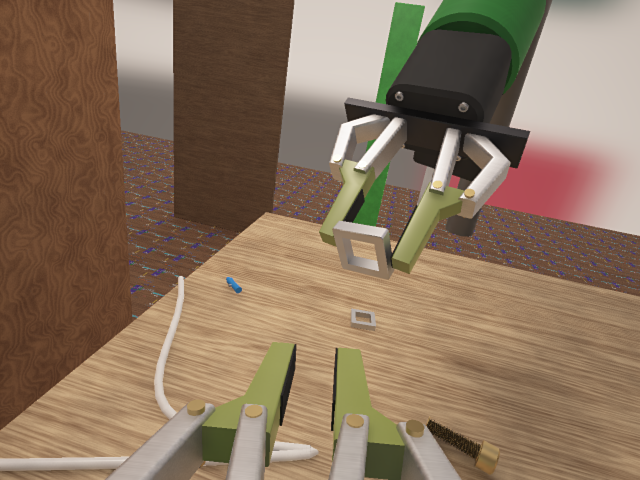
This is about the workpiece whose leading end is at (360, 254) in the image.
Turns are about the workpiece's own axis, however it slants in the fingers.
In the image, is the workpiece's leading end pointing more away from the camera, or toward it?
toward

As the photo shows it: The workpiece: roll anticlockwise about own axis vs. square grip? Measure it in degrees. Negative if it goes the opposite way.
11

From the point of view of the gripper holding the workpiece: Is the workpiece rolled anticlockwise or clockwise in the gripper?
clockwise

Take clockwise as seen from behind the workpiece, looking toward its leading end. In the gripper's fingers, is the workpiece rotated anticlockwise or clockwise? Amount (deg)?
11° clockwise
